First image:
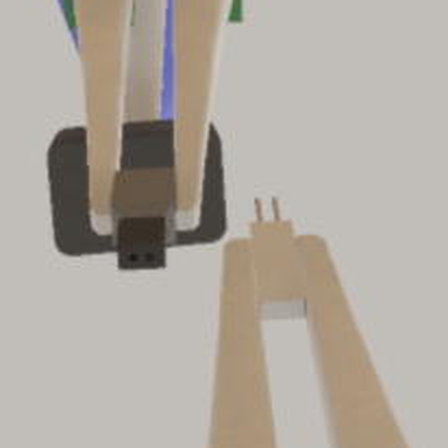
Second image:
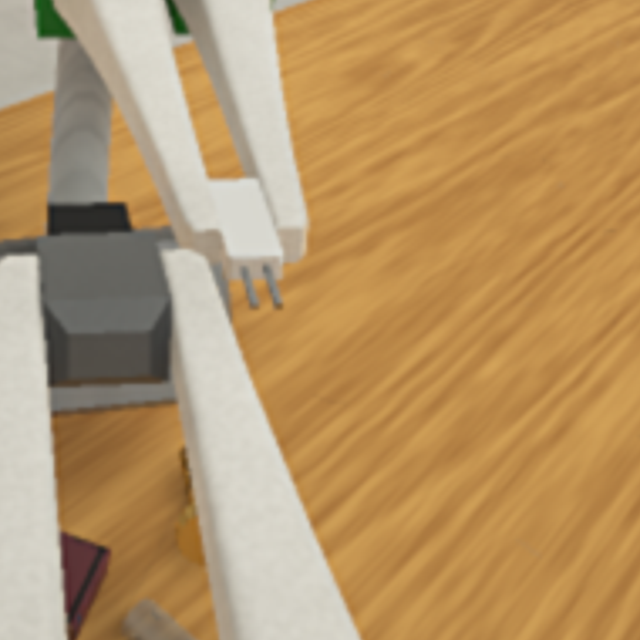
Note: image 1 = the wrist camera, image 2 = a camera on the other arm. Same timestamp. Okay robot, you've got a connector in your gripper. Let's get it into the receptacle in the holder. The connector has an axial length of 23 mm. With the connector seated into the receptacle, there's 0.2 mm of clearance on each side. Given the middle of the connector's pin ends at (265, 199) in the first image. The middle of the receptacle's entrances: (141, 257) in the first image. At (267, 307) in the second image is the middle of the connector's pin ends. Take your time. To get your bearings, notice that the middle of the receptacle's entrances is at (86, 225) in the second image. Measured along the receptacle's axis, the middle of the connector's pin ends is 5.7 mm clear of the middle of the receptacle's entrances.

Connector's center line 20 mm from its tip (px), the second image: (235, 205)

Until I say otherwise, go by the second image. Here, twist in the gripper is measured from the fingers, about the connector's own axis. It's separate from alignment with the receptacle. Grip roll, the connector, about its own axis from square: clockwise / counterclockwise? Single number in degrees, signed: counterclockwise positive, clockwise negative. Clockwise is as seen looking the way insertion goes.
0.0
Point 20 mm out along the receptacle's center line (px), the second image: (72, 146)

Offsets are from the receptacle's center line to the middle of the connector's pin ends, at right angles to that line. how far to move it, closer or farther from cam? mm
closer, 18 mm

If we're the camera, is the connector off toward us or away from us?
away from us
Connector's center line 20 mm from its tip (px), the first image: (280, 293)
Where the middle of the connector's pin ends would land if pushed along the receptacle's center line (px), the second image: (278, 334)
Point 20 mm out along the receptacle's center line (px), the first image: (135, 339)
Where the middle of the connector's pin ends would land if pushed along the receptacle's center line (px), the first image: (262, 180)

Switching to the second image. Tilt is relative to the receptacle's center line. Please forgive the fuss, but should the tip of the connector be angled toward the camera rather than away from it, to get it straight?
Yes

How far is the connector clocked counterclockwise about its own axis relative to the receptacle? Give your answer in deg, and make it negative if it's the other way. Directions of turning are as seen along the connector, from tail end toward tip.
0.0
